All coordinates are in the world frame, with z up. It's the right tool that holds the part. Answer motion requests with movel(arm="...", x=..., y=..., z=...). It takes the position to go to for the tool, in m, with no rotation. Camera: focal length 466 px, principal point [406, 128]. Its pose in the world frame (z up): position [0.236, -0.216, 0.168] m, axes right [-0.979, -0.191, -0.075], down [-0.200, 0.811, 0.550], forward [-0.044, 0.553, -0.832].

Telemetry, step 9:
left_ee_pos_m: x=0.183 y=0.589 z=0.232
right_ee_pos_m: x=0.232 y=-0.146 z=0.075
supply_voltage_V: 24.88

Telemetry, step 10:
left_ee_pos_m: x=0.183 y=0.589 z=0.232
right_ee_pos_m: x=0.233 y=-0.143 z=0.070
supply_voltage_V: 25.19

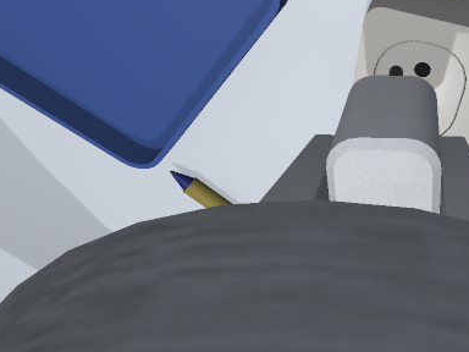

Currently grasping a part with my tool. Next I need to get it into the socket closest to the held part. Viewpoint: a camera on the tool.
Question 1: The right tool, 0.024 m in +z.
movel(arm="right", x=0.233, y=-0.143, z=0.094)
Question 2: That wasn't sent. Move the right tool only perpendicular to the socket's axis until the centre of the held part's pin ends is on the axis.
movel(arm="right", x=0.227, y=-0.143, z=0.070)
